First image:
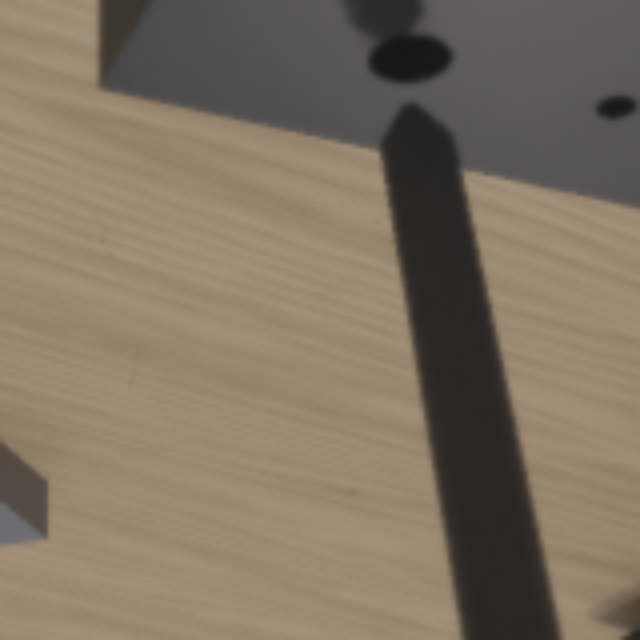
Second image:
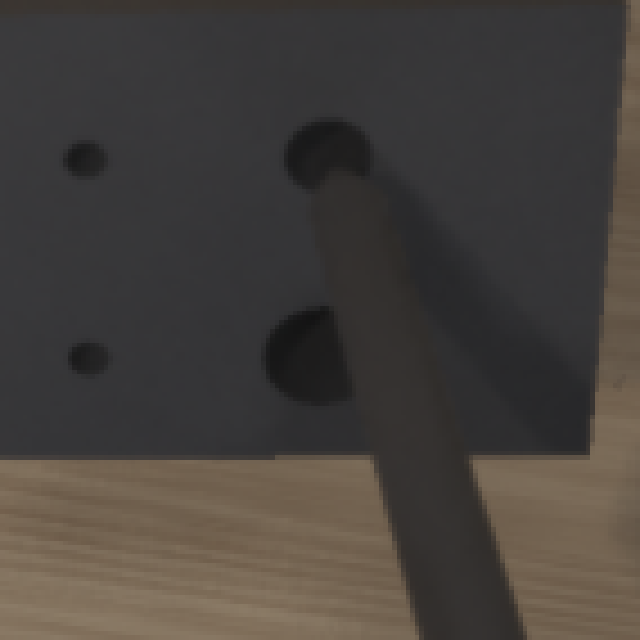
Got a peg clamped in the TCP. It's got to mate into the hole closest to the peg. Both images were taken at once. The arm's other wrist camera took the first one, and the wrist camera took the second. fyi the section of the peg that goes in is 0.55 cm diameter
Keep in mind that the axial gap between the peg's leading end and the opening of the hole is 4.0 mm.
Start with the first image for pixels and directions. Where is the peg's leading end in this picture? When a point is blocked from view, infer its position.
[410, 110]
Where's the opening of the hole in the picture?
[410, 59]
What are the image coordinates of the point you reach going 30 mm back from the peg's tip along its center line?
[485, 500]
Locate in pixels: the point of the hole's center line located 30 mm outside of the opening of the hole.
[474, 450]
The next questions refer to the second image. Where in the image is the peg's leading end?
[338, 178]
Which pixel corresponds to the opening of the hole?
[328, 156]
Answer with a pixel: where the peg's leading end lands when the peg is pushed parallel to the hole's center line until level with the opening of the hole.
[329, 145]
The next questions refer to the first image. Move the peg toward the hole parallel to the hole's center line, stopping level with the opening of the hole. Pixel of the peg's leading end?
[403, 66]
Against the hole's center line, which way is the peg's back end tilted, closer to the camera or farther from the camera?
Closer
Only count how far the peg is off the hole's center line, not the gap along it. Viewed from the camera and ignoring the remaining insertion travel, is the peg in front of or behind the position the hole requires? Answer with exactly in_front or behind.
behind
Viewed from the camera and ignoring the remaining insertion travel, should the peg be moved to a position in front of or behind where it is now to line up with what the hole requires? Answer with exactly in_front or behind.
in_front
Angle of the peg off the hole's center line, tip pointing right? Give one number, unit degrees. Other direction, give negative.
-1.4
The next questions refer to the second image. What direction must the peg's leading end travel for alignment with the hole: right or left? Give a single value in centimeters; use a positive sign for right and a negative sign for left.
0.0
